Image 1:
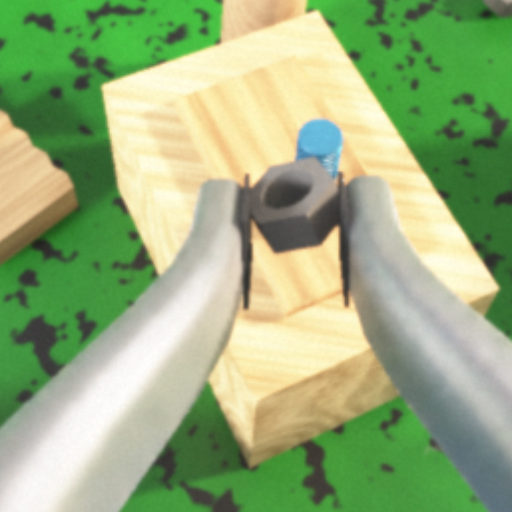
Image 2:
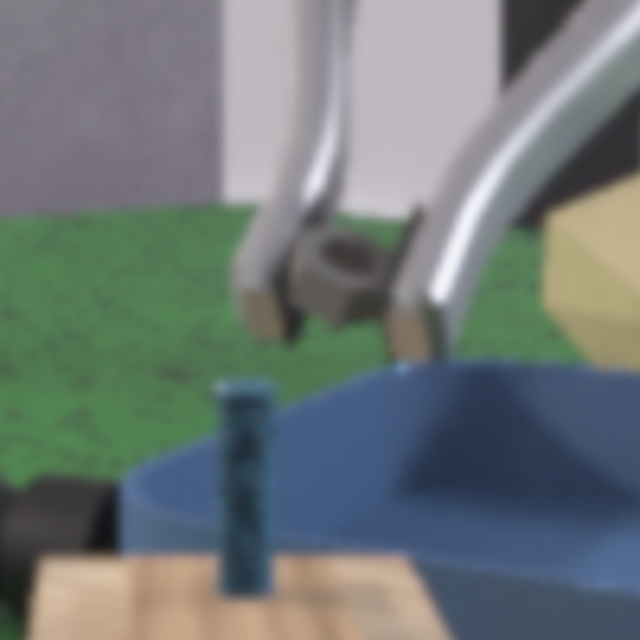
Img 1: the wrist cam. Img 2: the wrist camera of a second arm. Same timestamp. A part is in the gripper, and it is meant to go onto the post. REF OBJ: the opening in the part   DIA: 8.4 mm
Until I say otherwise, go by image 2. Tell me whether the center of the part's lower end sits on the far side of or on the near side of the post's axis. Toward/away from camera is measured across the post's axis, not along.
far side
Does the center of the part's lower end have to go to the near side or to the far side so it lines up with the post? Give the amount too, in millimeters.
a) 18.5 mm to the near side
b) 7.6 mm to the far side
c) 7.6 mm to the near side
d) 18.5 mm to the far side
a
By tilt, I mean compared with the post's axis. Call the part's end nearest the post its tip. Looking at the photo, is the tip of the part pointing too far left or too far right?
It's pointing too far left.
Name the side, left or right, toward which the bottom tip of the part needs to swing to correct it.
right
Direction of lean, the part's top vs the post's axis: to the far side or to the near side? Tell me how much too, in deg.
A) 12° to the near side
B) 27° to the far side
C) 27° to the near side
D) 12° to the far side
C
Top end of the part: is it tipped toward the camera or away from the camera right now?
toward
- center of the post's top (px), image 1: (320, 136)
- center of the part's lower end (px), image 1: (302, 221)
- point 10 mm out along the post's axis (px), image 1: (326, 102)
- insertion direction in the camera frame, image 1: [-0.05, 0.54, 0.84]
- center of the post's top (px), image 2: (246, 385)
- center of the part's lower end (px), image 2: (334, 297)
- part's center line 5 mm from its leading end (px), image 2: (345, 267)
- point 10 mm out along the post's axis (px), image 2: (246, 304)
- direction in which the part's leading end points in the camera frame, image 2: [-0.24, 0.78, 0.57]
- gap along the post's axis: 8.3 mm
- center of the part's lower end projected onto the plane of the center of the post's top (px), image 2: (333, 359)
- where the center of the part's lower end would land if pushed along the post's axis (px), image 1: (299, 246)
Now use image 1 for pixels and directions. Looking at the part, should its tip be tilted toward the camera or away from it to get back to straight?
away
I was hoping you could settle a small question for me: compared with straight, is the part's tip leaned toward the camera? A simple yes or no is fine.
Yes
